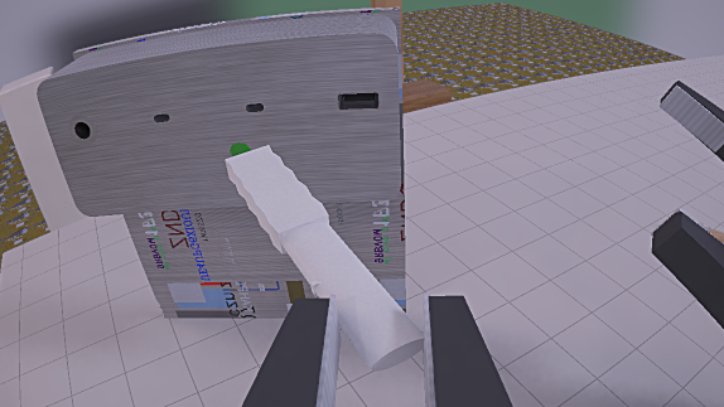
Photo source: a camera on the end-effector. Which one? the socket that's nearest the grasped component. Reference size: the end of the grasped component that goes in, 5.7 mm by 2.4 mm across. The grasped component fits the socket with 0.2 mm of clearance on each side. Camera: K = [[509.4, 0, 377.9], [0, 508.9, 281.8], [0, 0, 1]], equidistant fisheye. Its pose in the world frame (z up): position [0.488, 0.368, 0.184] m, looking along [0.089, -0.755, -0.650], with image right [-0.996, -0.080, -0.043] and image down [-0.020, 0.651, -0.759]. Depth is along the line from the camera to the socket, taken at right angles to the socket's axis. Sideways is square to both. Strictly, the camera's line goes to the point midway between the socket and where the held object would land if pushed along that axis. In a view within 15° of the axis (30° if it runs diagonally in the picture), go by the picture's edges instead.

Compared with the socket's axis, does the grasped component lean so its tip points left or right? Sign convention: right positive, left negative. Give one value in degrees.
-27
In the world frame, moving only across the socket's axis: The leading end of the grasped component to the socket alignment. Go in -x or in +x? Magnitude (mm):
-x, 2 mm
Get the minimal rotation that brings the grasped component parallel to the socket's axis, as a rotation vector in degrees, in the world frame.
[4, 0, -32]
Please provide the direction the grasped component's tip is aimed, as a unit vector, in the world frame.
[0.58, -0.82, 0.06]
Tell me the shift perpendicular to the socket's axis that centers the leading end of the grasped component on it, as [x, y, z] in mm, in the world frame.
[-1.7, -0.1, 3.9]
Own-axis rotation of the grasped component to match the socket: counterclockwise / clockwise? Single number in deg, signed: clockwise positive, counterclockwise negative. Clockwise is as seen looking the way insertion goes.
0
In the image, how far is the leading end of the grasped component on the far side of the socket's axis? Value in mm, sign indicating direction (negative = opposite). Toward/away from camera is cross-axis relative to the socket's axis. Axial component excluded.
4
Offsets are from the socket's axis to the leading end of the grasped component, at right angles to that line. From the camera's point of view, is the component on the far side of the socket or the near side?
The far side
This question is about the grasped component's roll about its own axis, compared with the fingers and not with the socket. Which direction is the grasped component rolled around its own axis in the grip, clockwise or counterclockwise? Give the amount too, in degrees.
clockwise, 1°
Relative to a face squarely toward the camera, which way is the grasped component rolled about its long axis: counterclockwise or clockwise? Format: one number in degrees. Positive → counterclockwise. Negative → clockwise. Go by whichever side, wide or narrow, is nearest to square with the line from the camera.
-23
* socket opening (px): (254, 107)
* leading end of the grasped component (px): (235, 145)
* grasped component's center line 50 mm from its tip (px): (303, 231)
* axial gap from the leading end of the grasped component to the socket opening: 20 mm
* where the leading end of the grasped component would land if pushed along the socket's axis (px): (251, 119)
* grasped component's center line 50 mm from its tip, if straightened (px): (180, 245)
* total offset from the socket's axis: 4 mm
